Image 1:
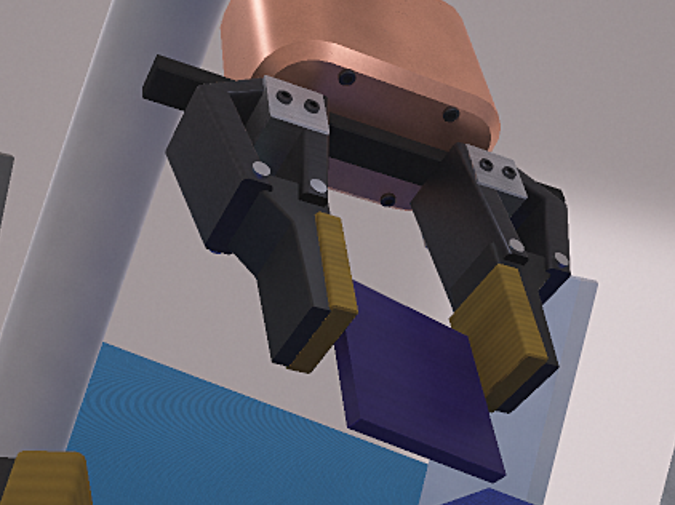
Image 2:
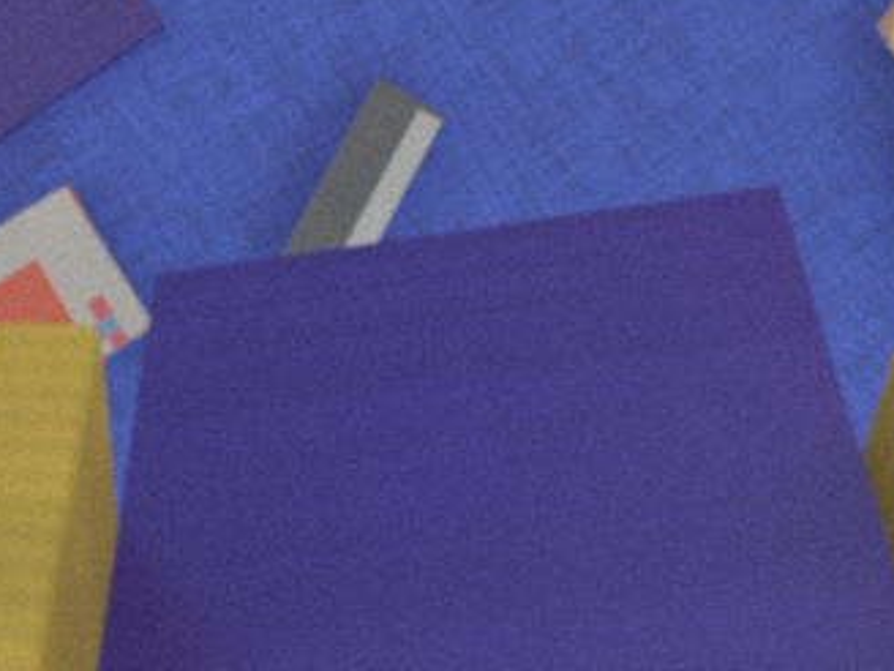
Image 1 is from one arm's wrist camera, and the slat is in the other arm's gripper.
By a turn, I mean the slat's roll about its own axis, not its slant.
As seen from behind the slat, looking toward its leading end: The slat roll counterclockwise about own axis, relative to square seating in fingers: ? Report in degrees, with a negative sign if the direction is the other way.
+13
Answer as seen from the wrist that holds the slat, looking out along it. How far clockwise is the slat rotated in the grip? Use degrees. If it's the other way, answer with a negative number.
-13
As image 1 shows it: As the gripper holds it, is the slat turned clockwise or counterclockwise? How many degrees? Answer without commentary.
clockwise, 13°
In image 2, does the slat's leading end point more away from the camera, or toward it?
away
